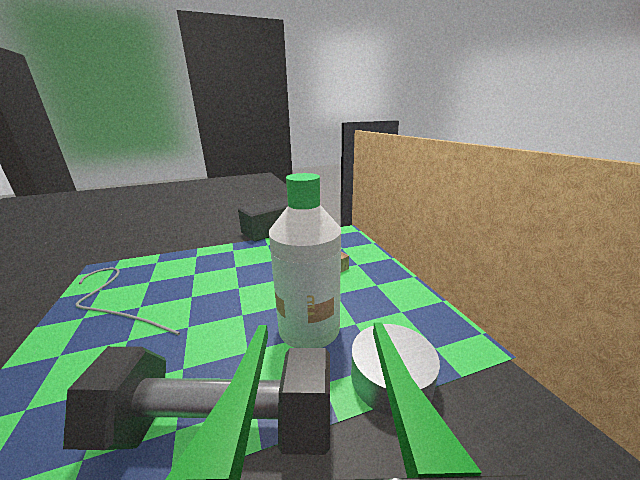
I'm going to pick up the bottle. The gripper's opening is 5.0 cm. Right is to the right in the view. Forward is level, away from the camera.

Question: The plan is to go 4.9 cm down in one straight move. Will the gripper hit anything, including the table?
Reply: No
